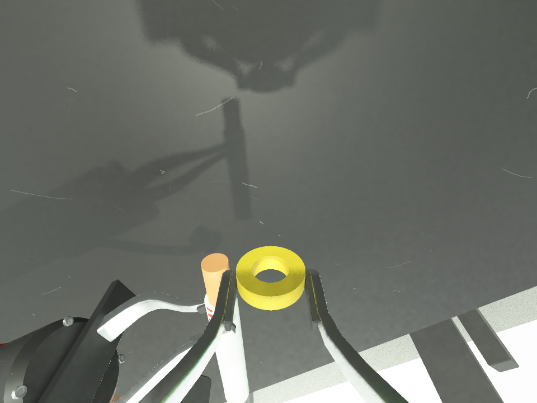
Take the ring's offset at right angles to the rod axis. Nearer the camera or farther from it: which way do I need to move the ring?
Farther from it.

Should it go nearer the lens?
No

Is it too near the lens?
Yes

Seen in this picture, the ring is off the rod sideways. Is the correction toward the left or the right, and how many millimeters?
Toward the left, 19.9 mm

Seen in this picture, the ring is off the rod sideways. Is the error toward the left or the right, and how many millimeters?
Toward the right, 19.9 mm

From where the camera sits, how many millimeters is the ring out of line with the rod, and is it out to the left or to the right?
19.9 mm, to the right
